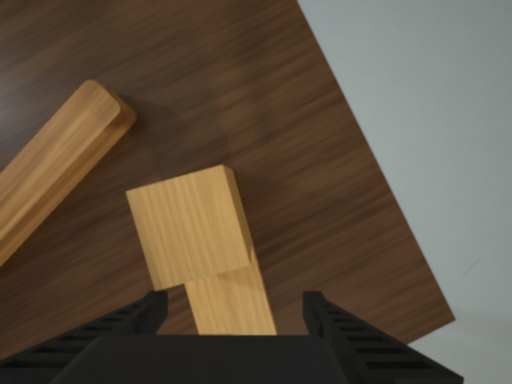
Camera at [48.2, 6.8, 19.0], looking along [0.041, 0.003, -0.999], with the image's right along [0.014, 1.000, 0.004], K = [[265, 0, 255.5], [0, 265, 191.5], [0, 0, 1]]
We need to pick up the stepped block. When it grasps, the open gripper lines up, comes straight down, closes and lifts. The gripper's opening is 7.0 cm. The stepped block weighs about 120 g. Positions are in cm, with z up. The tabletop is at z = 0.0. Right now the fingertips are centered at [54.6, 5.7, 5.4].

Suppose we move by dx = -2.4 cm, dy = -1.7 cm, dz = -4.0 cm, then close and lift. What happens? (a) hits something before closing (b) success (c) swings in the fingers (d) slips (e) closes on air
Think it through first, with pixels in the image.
Open fingertips: [160, 240] and [265, 240]
Their height above the table: 1.4 cm
Way in: clear.
The fingers overlap it by 4.4 cm from their tips.
Width at the pads: 5.4 cm
Once gripped, the pads press on it about 15° from head-on.
Weight: about 120 g
Center of mass: [209, 242], 0.3 cm horizontally from the middle of where it's gripped
The pads can hold that.
Answer: b

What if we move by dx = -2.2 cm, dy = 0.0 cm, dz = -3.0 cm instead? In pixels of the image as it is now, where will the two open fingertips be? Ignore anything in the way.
[182, 247] and [293, 248]

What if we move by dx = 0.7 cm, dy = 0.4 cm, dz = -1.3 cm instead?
[183, 305] and [306, 305]
